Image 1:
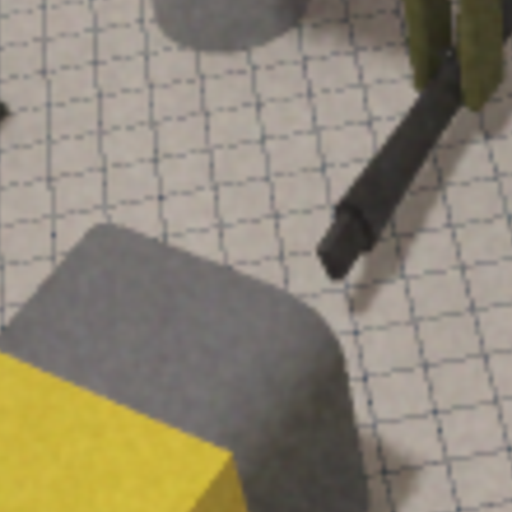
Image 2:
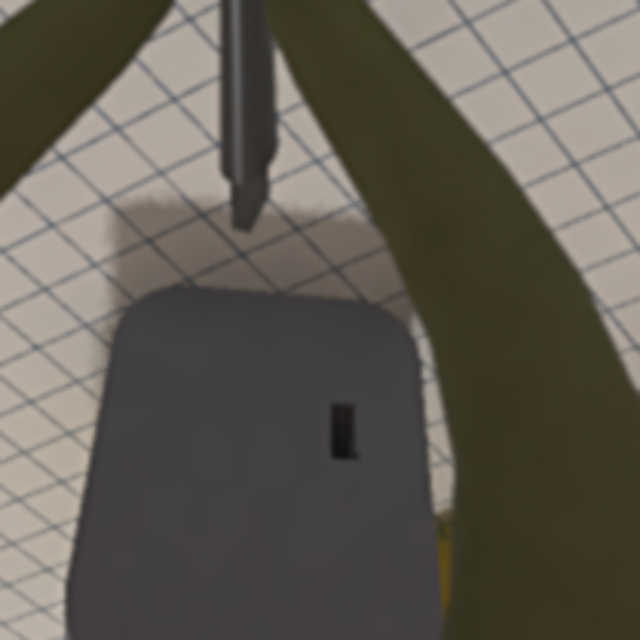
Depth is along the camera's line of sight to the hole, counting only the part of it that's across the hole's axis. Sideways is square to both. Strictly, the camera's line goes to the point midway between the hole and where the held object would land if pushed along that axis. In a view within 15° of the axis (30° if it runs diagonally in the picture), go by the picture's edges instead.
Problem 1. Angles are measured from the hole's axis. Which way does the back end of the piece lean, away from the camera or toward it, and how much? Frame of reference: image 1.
Away from the camera, 5.6 degrees.

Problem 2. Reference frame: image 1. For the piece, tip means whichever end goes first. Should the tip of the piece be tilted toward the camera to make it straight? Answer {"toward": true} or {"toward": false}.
{"toward": false}

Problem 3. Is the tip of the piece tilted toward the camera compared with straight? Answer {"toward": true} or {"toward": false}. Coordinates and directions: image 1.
{"toward": true}

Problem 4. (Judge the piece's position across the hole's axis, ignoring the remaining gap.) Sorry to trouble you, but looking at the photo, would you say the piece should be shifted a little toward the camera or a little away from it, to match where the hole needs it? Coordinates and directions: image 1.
toward

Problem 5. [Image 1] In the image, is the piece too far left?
Yes

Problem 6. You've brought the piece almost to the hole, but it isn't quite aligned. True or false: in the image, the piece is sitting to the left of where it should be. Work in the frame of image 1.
True

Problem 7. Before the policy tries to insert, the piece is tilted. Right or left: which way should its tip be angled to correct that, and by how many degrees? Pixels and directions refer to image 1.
Left, 3.1 degrees

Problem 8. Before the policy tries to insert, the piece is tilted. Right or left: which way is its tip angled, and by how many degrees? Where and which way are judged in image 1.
Right, 3.1 degrees

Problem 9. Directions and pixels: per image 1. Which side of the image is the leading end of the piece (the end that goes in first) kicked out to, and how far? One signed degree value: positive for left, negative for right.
-3.1°
